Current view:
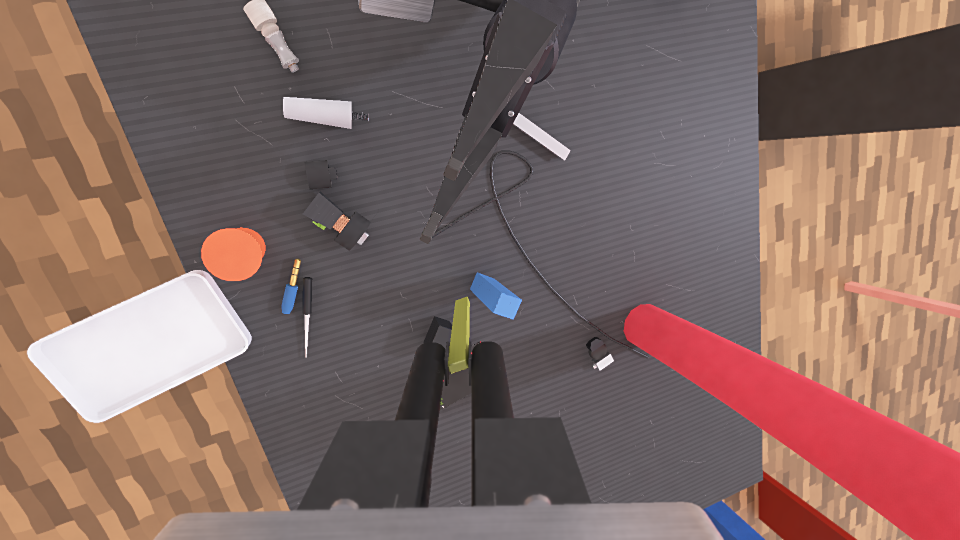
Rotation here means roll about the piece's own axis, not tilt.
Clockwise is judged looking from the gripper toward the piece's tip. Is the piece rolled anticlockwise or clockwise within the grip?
anticlockwise
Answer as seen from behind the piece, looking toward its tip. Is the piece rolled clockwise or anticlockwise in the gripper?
anticlockwise
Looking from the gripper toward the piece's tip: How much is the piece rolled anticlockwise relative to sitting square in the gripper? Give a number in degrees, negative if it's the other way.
18
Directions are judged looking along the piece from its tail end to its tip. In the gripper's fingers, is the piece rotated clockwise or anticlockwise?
anticlockwise
